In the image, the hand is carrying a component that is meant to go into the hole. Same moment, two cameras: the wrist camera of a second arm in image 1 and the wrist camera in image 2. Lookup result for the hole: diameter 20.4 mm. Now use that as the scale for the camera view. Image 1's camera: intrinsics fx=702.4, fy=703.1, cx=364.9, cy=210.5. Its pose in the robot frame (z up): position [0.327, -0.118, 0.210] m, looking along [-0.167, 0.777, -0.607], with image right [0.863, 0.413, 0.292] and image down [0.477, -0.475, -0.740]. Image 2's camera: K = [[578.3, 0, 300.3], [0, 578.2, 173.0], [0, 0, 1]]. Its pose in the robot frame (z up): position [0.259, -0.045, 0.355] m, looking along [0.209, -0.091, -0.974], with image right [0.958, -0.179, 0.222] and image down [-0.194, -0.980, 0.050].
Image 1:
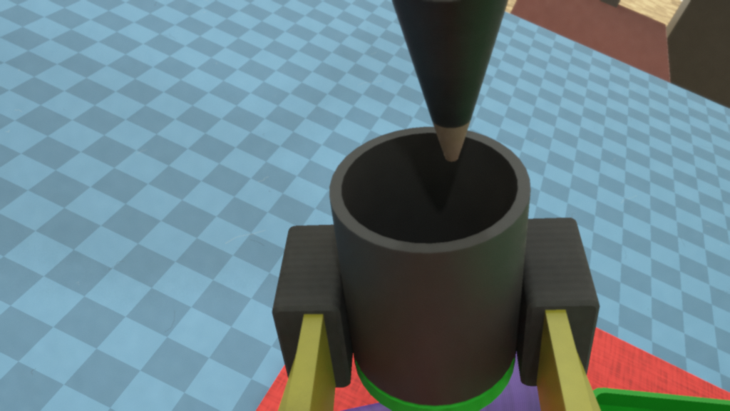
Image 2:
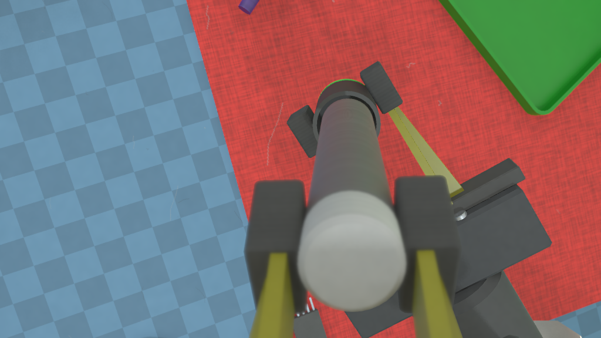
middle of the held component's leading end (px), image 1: (451, 157)
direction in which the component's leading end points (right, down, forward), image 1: [0.09, 0.75, 0.66]
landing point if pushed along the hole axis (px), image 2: (346, 109)
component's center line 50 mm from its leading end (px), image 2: (348, 146)
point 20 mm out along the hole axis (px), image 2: (346, 138)
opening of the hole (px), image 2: (346, 124)
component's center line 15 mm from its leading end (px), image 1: (450, 44)
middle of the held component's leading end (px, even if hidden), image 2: (346, 109)
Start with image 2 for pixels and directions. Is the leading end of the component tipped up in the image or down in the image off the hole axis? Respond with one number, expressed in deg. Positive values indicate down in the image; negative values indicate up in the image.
0
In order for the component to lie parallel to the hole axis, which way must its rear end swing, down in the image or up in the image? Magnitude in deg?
0°
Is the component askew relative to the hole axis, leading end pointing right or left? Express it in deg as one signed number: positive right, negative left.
0
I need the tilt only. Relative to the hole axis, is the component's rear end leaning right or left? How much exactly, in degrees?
0°
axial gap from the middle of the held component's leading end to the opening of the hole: 0.2 mm
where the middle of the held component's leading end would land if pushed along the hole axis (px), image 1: (451, 158)
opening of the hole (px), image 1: (428, 183)
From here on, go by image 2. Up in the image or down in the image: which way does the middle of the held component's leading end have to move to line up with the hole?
down
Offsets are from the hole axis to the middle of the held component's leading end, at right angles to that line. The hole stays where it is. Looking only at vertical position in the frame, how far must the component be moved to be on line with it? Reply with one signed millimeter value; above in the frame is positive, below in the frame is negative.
-5.4 mm
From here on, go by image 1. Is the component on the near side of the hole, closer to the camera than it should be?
No
